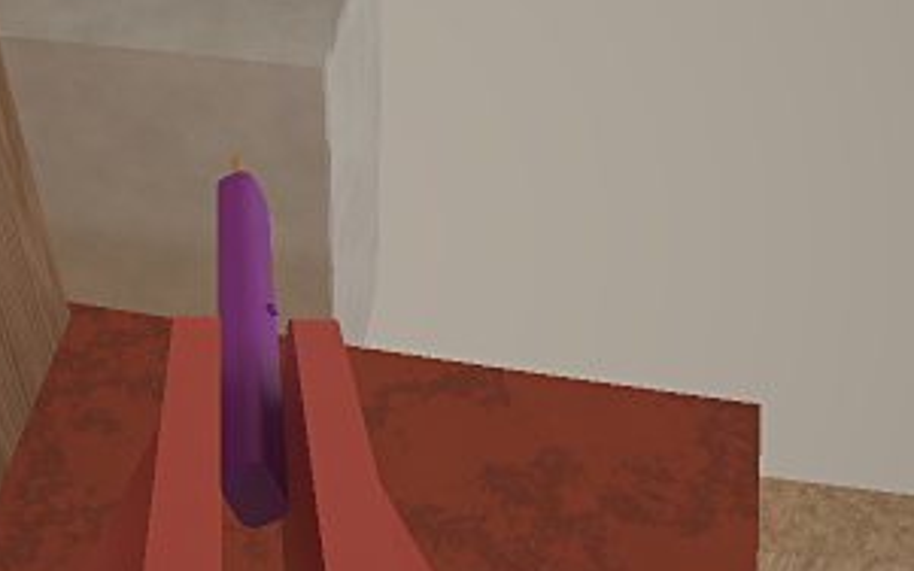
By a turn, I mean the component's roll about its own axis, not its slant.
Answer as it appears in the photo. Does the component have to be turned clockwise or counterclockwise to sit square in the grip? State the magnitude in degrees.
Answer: clockwise, 27°

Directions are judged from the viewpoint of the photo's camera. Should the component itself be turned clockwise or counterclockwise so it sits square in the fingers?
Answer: clockwise
